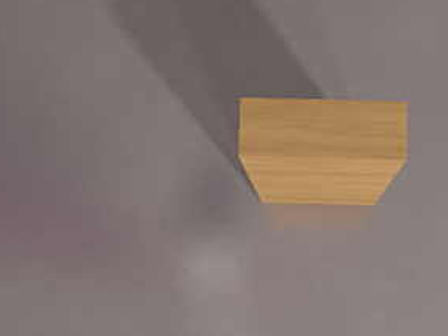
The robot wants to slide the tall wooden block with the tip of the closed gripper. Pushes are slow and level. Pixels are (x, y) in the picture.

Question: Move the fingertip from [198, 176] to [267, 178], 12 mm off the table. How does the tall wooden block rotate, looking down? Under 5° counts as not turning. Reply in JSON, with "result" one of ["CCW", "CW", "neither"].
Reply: {"result": "neither"}
